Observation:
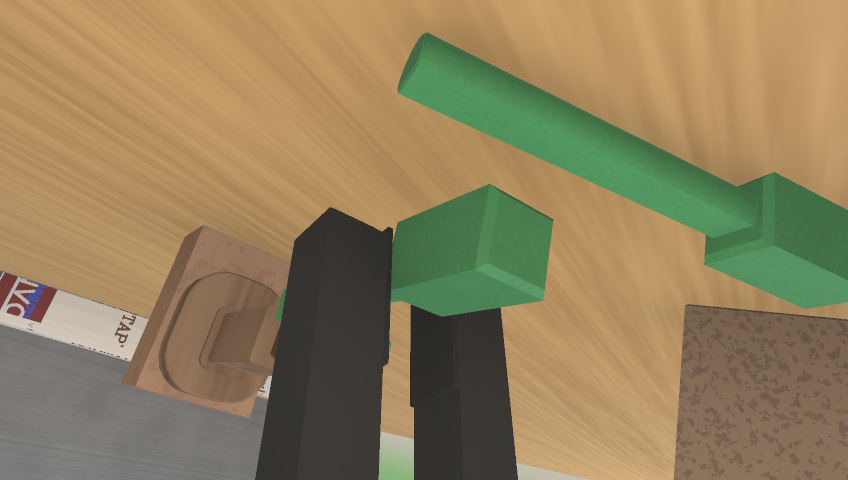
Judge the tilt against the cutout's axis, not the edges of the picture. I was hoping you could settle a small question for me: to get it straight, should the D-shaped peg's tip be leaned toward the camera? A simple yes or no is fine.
Yes
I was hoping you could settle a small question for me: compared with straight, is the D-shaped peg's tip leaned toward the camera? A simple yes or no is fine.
No
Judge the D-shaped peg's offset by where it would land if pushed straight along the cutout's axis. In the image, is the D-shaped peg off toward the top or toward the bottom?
Top
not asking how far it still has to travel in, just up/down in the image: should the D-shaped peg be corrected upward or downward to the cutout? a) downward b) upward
a
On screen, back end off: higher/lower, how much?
Higher, 2.2°
